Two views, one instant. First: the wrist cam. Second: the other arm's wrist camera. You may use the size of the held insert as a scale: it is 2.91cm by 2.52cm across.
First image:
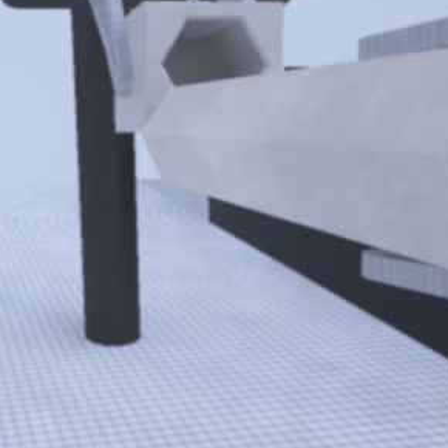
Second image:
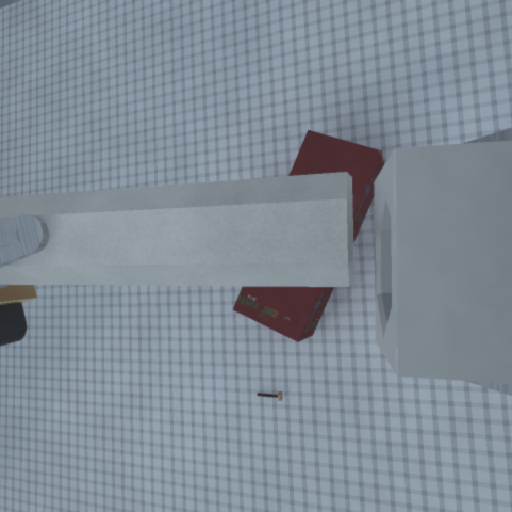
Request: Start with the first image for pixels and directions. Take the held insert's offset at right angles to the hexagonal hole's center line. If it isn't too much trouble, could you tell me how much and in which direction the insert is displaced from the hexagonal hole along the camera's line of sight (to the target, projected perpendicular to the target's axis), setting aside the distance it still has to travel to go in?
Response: 13 mm toward the camera
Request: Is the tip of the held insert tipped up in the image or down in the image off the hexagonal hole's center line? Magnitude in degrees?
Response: 3° up
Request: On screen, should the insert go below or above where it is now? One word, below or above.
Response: above
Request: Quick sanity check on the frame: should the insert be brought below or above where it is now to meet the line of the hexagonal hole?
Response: Above
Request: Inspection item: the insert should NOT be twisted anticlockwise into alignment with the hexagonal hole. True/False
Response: False
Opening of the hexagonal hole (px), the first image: [214, 64]
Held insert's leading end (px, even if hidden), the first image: [192, 136]
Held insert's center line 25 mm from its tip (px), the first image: [229, 139]
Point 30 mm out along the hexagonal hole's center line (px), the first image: [262, 46]
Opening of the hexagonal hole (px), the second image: [382, 261]
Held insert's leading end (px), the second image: [353, 229]
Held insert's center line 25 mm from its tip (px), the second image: [254, 232]
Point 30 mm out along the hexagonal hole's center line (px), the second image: [239, 261]
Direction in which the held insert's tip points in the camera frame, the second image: [0.94, -0.02, -0.35]
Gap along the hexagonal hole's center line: 5 mm
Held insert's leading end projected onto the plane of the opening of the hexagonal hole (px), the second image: [373, 229]
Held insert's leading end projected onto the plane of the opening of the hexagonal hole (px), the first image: [186, 137]
